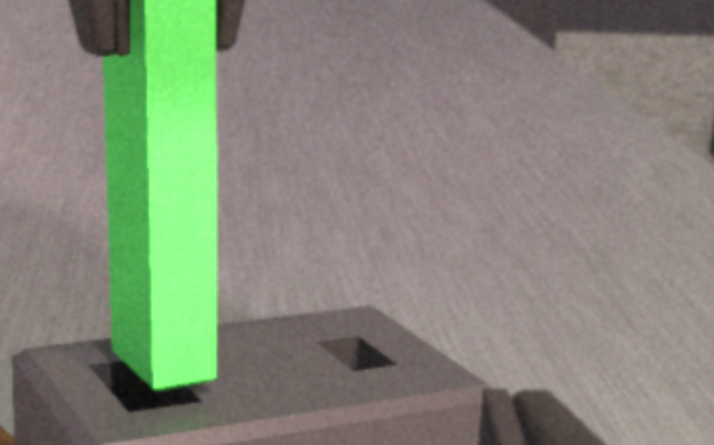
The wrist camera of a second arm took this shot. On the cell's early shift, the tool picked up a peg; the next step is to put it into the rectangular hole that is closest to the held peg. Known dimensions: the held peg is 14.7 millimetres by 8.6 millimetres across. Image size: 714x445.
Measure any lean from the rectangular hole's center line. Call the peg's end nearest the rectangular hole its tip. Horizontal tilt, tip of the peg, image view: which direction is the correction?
Left
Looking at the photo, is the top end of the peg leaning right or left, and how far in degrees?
Left, 2°
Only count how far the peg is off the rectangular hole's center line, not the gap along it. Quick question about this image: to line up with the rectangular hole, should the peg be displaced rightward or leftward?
It should be displaced leftward.
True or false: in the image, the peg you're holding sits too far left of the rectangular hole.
False
